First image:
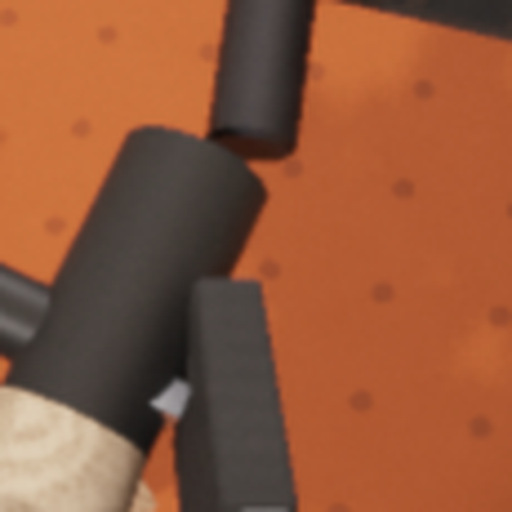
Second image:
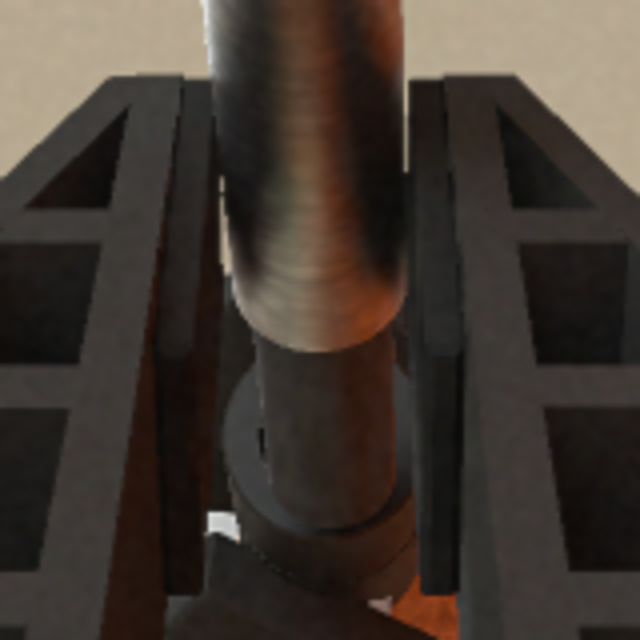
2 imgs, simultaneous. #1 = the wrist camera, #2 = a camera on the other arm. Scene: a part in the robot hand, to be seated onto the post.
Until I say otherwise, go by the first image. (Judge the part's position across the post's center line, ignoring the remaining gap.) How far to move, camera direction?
1.6 mm away from the camera.
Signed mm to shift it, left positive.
-4.8 mm
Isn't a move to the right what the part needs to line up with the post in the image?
Yes
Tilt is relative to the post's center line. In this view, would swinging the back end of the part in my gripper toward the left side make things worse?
Yes
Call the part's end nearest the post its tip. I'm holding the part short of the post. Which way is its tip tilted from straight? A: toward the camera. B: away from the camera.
B
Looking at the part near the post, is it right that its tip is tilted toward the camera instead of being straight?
No
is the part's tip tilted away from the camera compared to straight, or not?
yes
